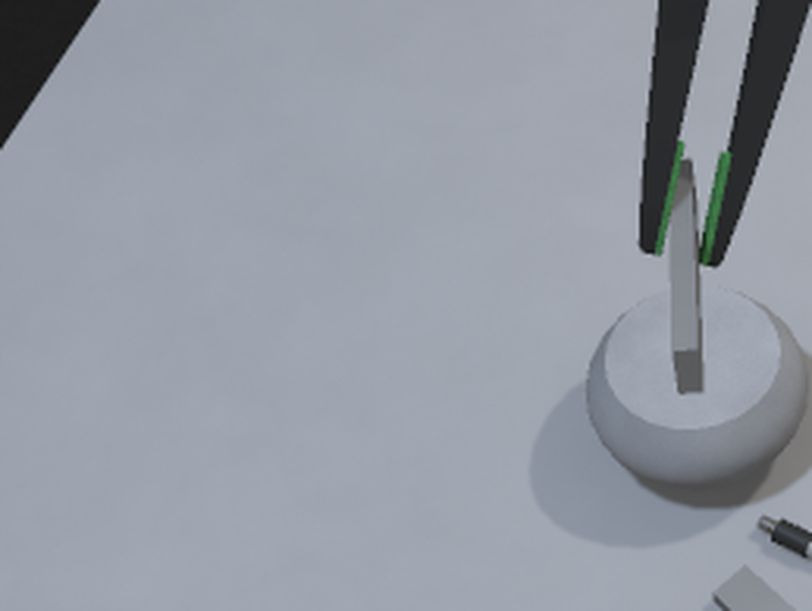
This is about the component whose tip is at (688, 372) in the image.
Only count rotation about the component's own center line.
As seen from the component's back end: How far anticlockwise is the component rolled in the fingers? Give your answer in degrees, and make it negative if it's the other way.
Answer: -23.1

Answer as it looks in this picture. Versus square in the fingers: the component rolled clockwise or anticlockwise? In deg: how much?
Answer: anticlockwise, 23.1 degrees

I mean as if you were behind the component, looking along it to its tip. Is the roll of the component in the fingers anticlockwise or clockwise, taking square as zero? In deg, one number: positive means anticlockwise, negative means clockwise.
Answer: -23.1
